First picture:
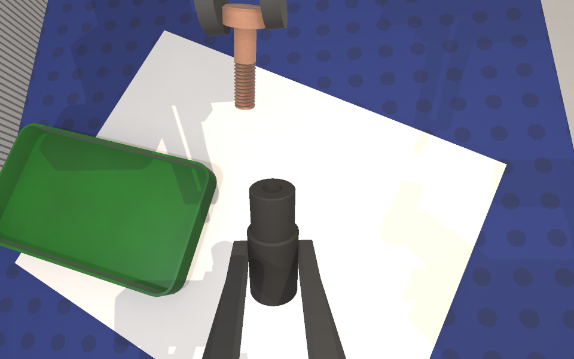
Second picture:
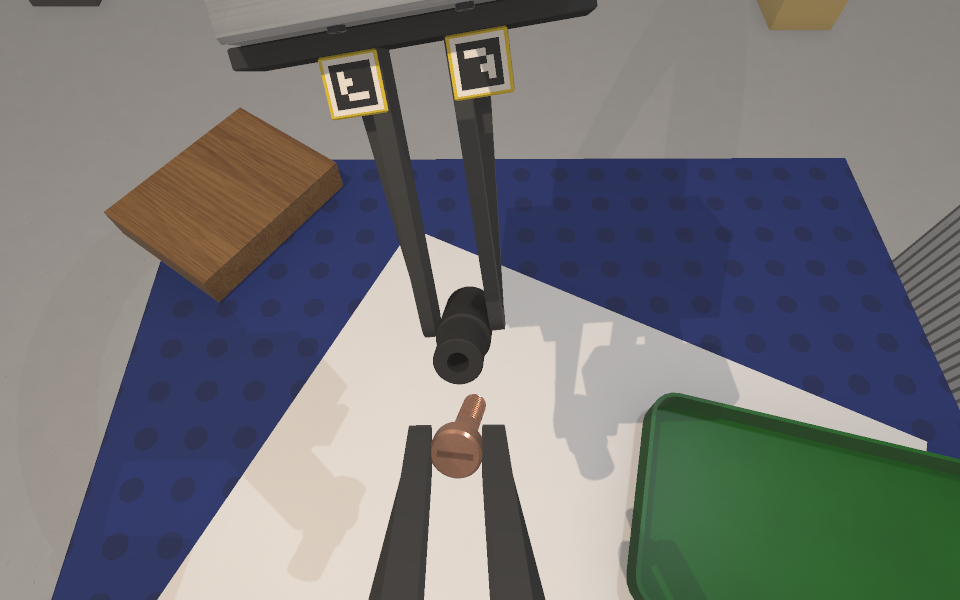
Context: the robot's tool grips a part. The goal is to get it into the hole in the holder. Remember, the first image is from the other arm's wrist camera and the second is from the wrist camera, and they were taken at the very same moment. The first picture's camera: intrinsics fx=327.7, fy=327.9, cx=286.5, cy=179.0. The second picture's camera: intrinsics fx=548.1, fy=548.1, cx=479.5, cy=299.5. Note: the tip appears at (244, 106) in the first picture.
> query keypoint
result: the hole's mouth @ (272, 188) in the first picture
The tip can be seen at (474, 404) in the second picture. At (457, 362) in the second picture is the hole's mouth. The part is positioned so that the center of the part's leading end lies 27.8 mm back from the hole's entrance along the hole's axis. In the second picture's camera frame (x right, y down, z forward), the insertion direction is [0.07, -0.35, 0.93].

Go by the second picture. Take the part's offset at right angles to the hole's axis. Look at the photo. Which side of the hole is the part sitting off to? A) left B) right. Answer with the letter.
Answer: B

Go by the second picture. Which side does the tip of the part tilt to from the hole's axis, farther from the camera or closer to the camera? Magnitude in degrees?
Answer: farther, 6.1°

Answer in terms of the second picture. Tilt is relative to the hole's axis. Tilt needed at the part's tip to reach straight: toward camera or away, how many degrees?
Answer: Toward, 6.1°

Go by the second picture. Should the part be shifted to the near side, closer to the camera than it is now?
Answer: No

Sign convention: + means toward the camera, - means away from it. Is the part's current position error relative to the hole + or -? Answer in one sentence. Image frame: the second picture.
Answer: The error is +.
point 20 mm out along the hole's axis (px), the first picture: (271, 130)
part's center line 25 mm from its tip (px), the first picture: (245, 11)
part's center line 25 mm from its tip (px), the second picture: (455, 453)
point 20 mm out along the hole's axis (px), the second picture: (450, 396)
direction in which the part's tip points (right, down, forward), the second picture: [0.15, -0.23, 0.96]
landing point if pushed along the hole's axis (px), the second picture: (482, 355)
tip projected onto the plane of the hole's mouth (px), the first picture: (249, 190)
